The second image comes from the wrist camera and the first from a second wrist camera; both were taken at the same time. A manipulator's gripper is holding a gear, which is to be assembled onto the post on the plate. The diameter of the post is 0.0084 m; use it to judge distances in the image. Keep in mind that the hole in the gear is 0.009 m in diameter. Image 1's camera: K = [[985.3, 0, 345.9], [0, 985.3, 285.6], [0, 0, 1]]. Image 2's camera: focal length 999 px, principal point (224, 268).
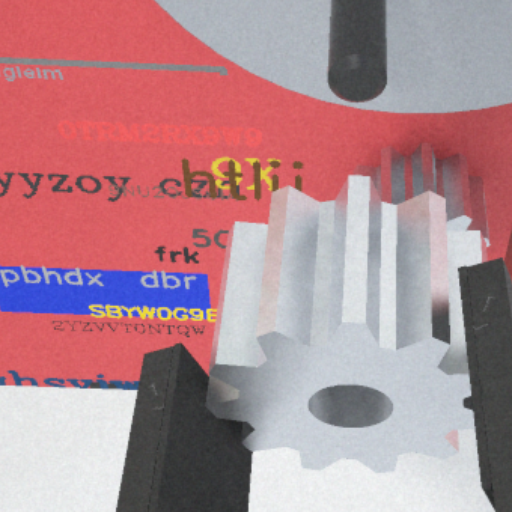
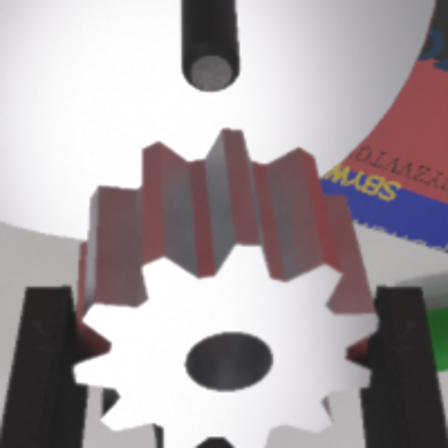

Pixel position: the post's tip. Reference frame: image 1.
(357, 85)
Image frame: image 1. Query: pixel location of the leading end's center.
(355, 267)
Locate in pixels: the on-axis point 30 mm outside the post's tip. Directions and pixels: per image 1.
(355, 242)
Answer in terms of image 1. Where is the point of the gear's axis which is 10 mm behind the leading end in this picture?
(353, 338)
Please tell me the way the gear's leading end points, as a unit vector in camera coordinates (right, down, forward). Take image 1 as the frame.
[0.04, -0.80, 0.60]
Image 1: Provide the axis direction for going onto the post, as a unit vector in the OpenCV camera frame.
[0.02, -0.76, 0.65]
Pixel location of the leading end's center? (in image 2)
(216, 241)
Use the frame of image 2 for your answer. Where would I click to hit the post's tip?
(211, 73)
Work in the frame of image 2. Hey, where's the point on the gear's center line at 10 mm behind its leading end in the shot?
(222, 302)
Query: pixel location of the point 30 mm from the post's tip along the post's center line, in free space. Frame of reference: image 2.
(216, 218)
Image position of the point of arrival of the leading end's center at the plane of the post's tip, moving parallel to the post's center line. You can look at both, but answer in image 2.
(210, 72)
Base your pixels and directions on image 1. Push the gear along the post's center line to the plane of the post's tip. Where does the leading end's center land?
(358, 85)
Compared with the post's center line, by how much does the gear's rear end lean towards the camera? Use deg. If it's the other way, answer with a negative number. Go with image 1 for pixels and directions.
-3
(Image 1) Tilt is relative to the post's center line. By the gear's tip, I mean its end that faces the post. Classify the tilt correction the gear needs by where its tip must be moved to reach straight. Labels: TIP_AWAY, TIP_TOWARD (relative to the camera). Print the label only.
TIP_AWAY
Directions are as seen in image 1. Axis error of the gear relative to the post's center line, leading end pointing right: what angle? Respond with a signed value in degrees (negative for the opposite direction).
1
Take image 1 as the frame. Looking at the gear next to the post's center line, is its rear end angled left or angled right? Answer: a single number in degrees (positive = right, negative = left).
-1
